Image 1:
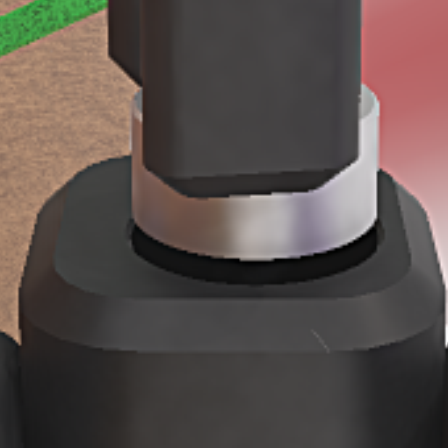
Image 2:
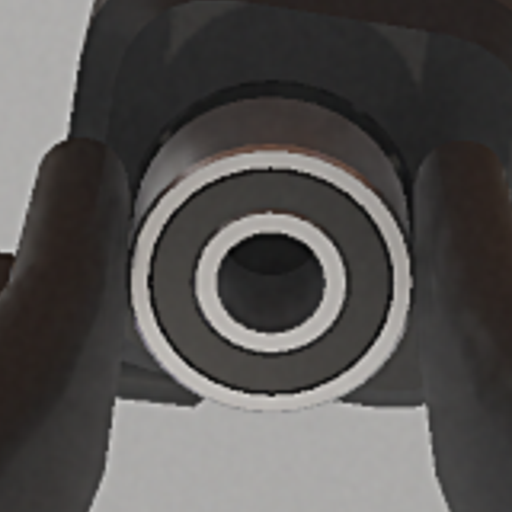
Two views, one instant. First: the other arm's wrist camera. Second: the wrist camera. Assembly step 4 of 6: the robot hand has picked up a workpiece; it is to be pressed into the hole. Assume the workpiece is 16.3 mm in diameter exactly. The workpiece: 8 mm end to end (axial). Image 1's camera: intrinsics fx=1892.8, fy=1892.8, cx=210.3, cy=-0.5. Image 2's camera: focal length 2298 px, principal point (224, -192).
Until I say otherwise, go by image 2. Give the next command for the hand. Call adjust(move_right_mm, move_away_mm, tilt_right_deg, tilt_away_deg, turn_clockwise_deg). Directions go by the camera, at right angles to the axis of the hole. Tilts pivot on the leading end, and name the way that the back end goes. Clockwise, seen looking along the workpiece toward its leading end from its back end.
adjust(0.1, 0.0, 0, 0, 0)
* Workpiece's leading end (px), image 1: (254, 208)
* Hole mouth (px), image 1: (254, 230)
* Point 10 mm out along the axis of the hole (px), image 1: (255, 88)
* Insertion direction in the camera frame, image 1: [0.00, 0.96, 0.28]
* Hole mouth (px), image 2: (273, 217)
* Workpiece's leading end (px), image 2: (271, 227)
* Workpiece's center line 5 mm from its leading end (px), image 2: (270, 262)
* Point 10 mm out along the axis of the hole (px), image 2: (272, 288)
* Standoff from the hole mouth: 1.6 mm
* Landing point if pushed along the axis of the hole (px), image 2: (271, 216)
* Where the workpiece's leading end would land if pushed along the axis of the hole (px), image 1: (254, 230)
